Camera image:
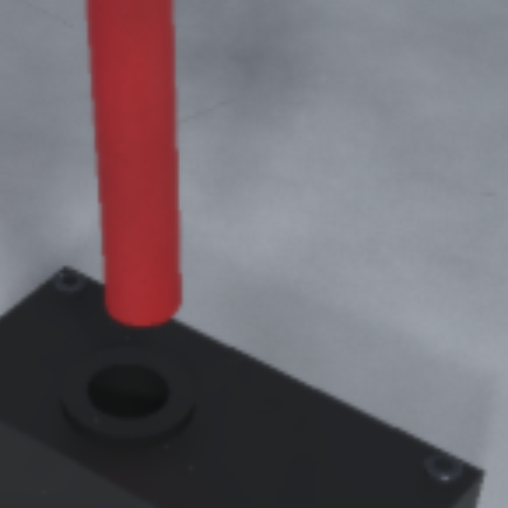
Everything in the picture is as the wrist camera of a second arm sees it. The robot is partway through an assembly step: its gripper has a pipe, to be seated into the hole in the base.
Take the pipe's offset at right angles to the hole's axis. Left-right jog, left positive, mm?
2.1 mm

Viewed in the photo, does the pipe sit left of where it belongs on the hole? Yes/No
No

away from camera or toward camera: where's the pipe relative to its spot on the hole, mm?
away from camera, 3.9 mm

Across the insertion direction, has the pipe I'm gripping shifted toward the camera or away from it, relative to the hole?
It has shifted away from the camera.

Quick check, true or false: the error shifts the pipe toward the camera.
False

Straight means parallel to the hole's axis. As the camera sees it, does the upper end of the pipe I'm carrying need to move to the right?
Yes
